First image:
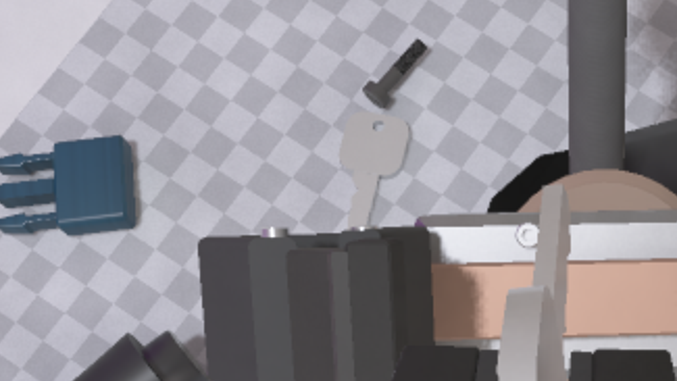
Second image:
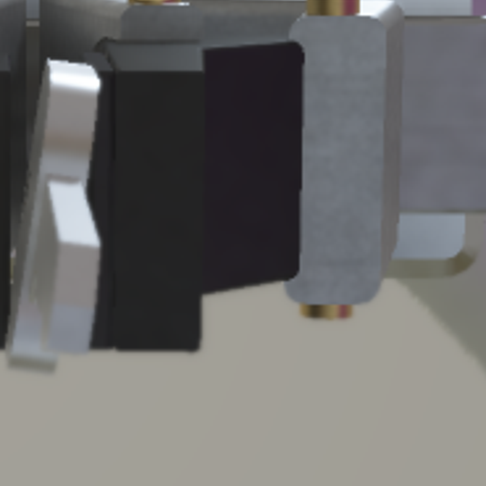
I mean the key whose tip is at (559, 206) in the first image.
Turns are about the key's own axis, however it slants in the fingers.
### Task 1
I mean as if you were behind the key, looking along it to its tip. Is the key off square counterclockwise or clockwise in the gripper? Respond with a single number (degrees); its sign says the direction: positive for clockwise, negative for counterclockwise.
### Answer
-8

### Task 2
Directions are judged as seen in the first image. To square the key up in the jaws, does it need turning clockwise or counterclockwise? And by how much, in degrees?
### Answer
clockwise, 8°

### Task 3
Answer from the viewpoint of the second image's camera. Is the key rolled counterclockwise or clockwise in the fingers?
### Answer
clockwise

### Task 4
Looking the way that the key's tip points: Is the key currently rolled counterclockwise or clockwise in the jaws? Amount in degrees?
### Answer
counterclockwise, 8°
